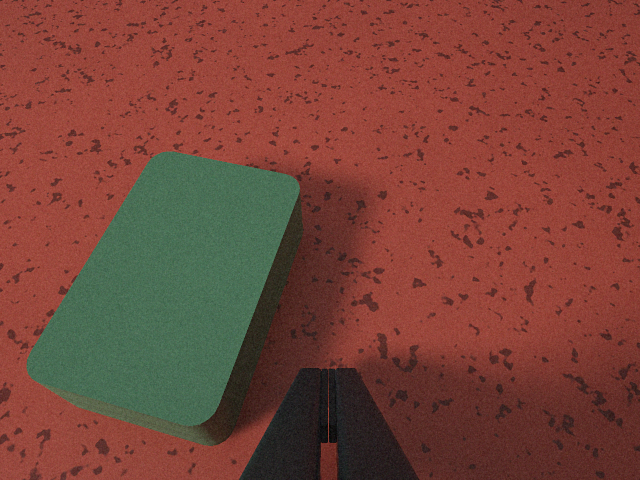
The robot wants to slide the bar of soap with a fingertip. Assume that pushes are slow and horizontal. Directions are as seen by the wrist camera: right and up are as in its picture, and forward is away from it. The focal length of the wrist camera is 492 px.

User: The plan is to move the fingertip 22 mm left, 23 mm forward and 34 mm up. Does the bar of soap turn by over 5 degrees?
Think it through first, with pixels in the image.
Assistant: The push goes from (328, 376) to (261, 257).
In the image, it goes mostly up.
The center of mass is at (187, 284).
The push's line passes right of the center of mass.
Pushing up, right of the center of mass, turns it counterclockwise.
Answer: Yes

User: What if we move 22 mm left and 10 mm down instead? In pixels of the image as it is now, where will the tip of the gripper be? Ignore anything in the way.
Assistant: (253, 409)

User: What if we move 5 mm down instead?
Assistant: (328, 394)

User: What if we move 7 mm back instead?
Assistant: (328, 383)

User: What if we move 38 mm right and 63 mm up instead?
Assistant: (458, 159)

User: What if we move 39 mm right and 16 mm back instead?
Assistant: (480, 393)
